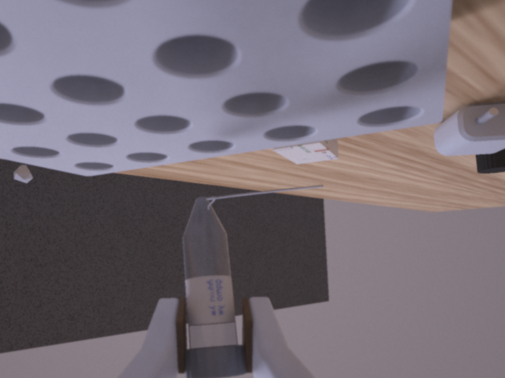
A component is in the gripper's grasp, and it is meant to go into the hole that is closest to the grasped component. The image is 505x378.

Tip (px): (201, 198)
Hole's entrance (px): (211, 147)
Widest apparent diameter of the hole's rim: 44 px
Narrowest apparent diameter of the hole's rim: 12 px
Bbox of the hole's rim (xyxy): [189, 140, 233, 152]
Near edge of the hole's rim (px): (211, 140)
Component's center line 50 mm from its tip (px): (212, 328)
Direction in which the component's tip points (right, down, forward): [-0.08, -0.94, 0.32]
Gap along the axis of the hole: 22.3 mm
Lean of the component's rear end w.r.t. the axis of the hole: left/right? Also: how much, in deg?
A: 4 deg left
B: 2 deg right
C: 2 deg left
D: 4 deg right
D
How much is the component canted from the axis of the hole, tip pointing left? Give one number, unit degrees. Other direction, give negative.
4
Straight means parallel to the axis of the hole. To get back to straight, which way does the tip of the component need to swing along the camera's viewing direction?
Toward the camera
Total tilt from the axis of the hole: 12 deg
